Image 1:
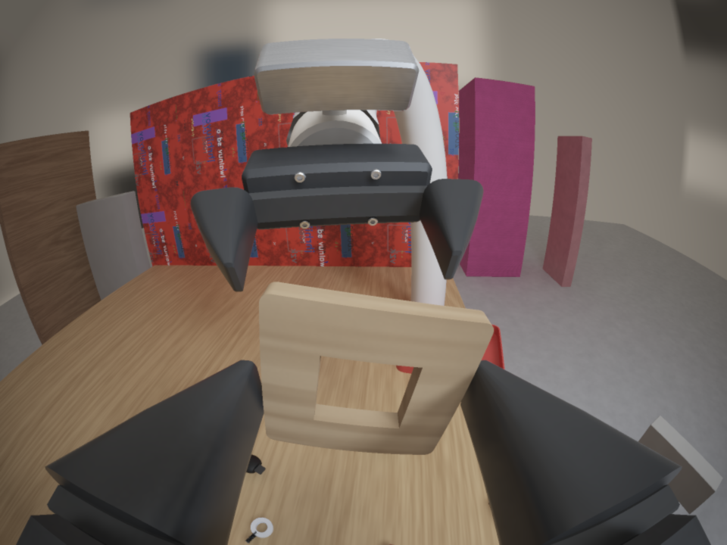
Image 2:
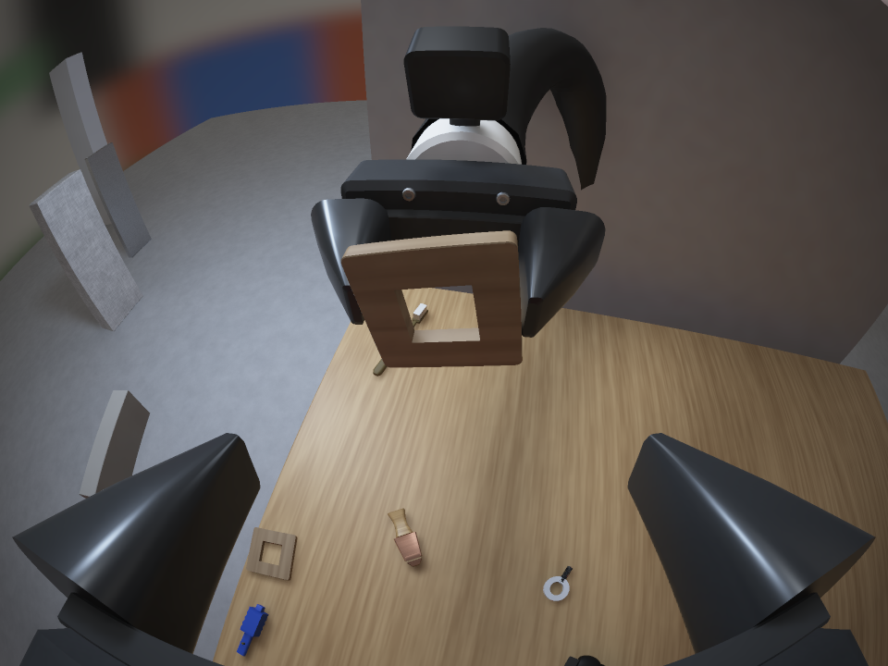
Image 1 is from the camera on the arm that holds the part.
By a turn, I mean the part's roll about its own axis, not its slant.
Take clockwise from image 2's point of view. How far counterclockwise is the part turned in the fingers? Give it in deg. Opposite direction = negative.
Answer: 9
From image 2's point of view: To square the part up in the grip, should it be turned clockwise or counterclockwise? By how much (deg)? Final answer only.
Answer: clockwise, 9°
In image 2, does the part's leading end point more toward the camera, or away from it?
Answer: toward
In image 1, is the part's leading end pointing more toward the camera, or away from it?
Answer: away
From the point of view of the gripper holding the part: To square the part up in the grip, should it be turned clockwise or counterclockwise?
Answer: counterclockwise
